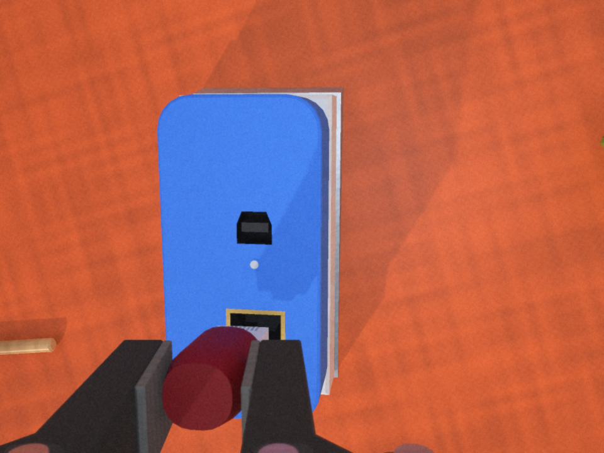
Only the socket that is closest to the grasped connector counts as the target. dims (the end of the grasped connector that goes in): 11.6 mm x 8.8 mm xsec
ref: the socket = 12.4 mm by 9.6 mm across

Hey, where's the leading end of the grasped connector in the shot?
[243, 340]

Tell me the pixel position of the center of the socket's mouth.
[255, 328]

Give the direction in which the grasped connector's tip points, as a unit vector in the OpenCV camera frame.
[0.11, -0.06, 0.99]

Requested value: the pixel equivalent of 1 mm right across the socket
4.1

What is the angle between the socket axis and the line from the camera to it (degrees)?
24

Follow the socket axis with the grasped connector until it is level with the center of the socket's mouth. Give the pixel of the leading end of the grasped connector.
[251, 328]

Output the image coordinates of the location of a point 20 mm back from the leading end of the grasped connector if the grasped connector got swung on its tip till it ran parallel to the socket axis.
[218, 377]

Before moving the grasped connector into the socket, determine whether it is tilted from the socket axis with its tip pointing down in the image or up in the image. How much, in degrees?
6 degrees down

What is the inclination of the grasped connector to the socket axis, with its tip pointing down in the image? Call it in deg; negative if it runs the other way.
6

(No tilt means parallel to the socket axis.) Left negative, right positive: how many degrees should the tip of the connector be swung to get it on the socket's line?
2°

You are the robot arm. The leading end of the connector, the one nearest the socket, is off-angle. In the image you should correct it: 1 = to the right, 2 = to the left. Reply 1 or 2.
1
